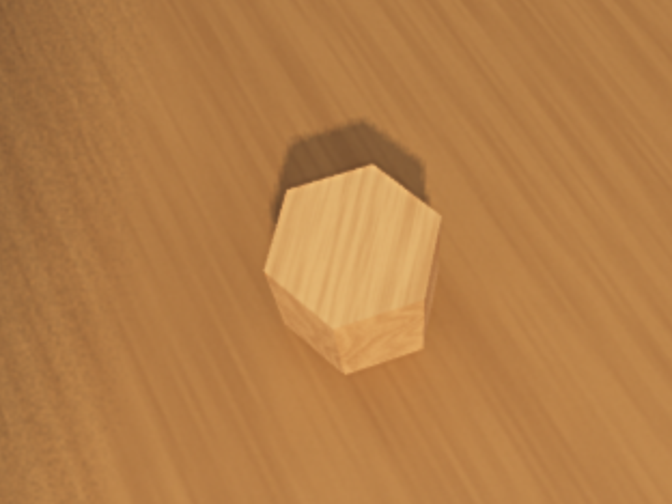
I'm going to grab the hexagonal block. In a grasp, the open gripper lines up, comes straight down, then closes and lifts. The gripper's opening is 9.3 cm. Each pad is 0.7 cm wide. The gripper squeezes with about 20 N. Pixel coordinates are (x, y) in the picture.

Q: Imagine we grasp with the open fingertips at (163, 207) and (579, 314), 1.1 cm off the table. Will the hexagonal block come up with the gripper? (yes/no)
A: yes
